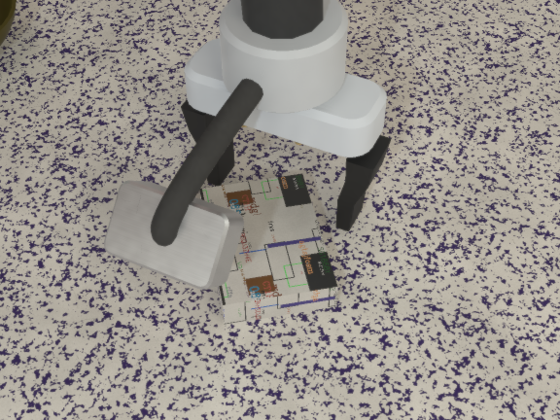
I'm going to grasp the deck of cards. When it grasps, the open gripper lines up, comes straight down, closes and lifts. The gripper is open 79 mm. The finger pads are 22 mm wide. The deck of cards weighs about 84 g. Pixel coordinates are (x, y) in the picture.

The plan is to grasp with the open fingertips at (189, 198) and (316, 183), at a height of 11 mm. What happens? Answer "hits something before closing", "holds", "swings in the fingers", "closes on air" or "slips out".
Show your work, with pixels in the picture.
Way in: clear.
The fingers overlap it by 7 mm from their tips.
Width at the pads: 64 mm
Once gripped, the pads press on it head-on.
Weight: about 84 g
Center of mass: (265, 245), 40 mm horizontally from the middle of where it's gripped
The pads can hold that.
Answer: holds
